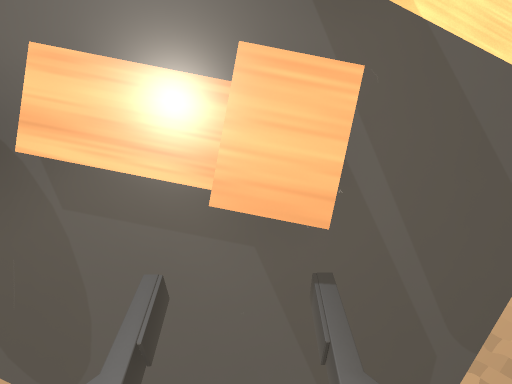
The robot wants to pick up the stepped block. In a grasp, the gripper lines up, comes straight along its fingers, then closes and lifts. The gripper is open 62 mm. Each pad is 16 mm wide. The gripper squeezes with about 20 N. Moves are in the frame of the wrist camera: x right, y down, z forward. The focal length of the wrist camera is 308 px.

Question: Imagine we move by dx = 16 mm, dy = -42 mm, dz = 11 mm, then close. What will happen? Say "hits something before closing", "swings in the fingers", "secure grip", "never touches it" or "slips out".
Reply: secure grip

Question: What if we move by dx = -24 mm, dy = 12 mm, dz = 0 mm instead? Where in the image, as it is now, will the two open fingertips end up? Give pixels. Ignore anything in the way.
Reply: [111, 314] and [255, 312]

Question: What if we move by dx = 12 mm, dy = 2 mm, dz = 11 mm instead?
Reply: [199, 283] and [332, 281]

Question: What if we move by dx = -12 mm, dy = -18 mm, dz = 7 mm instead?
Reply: [144, 241] and [280, 239]
